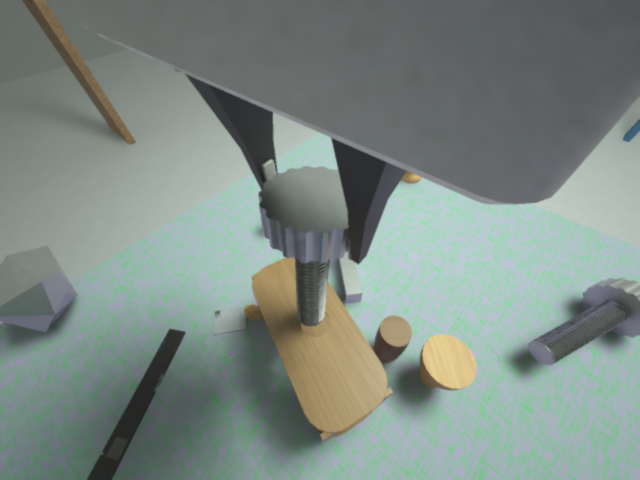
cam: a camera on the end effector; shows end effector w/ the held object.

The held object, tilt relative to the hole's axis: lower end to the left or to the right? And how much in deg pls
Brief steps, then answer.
Lower end at (310,314)
50 mm back along its center line: (312,272)
If it were straight, that would be at (304,279)
The difference has a component of 8.3 px to the right
At about 1.72 px/mm, that's 8.3 / 1.72 = 4.8 mm
Its rear end leans asin(4.8 / 50) = 6° that way, so its lower end points to the left
=> 6° left

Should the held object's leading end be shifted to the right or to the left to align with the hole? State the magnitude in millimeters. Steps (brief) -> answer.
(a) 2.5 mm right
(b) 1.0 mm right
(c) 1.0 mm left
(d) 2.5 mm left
Lower end at (310,314), hole at (315,322)
Gap along the axis ≈ 5.8 mm
Pushed straight in, it lands at (311,317)
Its miss has a component of 3.4 px to the left
Scale that way ≈ 1.36 px/mm
Offset = 3.4 / 1.36 = 2.5 mm
=> a

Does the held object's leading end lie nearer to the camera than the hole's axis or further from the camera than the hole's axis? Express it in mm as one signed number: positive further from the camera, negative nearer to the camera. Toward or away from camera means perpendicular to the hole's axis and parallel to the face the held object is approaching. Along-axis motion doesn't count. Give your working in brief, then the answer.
Lower end at (310,314), hole at (315,322)
Gap along the axis ≈ 5.8 mm
Pushed straight in, it lands at (311,317)
Its miss has a component of 5.2 px further from the camera
Scale that way ≈ 1.3 px/mm
Offset = 5.2 / 1.3 = 4.0 mm
=> 4.0

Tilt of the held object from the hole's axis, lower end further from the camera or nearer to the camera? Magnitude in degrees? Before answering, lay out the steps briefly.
Lower end at (310,314)
50 mm back along its center line: (312,272)
If it were straight, that would be at (304,279)
The difference has a component of 5.4 px further from the camera
At about 1.47 px/mm, that's 5.4 / 1.47 = 3.7 mm
Its rear end leans asin(3.7 / 50) = 4° that way, so its lower end points nearer to the camera
=> 4° nearer

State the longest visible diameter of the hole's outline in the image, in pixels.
29

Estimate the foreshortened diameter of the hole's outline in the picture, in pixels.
28

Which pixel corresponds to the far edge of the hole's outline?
(313,308)

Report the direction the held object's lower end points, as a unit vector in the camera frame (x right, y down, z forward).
[-0.04, 0.69, 0.72]

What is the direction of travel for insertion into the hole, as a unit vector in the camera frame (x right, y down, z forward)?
[0.04, 0.62, 0.78]
